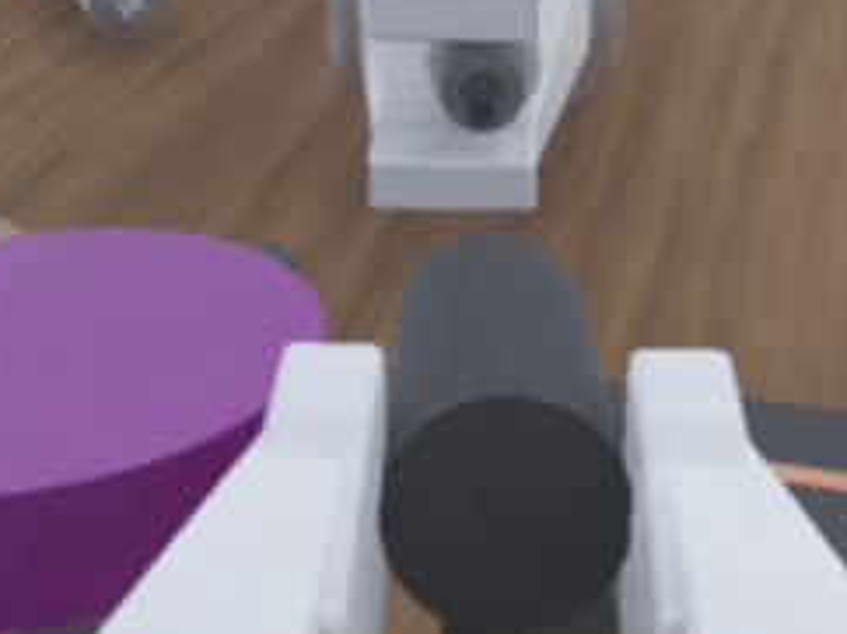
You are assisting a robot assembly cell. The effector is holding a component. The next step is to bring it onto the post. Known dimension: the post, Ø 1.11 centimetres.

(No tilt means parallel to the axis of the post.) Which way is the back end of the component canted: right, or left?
It's canted right.
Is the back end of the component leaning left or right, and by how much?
Right, 2°
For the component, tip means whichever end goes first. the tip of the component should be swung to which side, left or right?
right
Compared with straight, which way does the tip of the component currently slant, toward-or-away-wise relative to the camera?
Away from the camera
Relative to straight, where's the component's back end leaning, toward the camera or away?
It's leaning toward the camera.
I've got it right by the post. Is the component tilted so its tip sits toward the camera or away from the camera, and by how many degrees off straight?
Tip away from the camera, 10°
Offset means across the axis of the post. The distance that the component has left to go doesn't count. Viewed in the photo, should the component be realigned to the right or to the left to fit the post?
Left
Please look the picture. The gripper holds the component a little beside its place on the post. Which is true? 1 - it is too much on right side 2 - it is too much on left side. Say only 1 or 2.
1
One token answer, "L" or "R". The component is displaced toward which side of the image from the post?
R
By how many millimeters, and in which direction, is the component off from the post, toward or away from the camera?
3.1 mm toward the camera
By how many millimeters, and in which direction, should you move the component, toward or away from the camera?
3.1 mm away from the camera
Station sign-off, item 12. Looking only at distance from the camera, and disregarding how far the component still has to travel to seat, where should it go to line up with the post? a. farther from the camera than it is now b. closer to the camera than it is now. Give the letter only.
a
